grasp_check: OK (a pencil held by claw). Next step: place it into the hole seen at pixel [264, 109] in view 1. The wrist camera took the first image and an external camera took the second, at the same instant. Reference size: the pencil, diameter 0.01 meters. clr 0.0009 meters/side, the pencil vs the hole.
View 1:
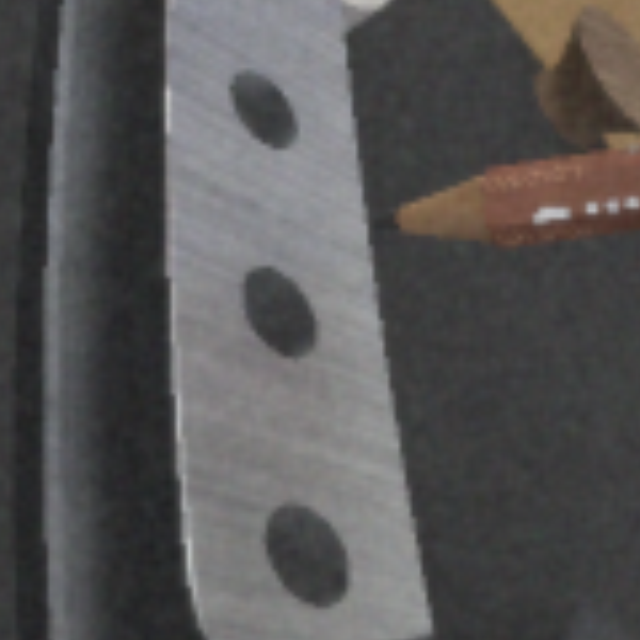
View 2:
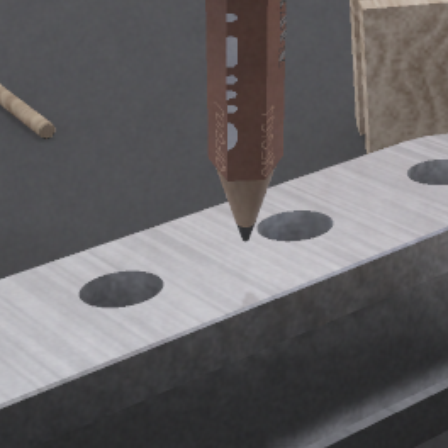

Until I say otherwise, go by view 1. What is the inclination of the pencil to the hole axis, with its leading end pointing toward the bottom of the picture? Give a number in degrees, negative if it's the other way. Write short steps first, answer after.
Leading end at (372, 223)
30 mm back along its center line: (606, 192)
If it were straight, that would be at (555, 105)
The difference has a component of 104.9 px toward the bottom of the picture
At about 8.52 px/mm, that's 104.9 / 8.52 = 12.3 mm
Its tail end leans asin(12.3 / 30) = 24° that way, so its leading end points toward the top of the picture
Answer: -24

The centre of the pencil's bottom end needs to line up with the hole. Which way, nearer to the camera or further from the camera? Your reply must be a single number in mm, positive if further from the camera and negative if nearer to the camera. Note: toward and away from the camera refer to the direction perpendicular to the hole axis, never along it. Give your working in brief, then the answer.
View 1: leading end at (372, 223), hole at (264, 109)
View 2: leading end at (245, 238), hole at (295, 225)
Let g be the gap along the axis, d the offset away from view 1's camera, and s the offset downward in view 1
s ≈ 19.4 mm
In view 1 it looks 2.4 mm out along the axis: 0.83 g + 0.56 d - 0.04 s = 2.4
In view 2 it looks -7.0 mm across the axis (right is positive): 0.99 d - 0.16 s = -7.0
Solving: g = 6.5 mm, d = -3.9 mm
Answer: 3.9

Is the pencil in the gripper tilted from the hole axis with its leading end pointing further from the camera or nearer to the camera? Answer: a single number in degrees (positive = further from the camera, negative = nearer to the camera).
-8
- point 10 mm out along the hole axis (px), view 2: (291, 163)
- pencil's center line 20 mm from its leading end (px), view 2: (245, 134)
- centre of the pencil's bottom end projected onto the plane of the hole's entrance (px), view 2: (248, 281)
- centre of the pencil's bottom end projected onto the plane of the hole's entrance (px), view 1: (337, 245)

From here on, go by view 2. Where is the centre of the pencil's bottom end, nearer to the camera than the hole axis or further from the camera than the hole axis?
nearer

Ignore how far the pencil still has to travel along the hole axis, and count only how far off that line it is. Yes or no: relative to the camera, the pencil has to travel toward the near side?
No
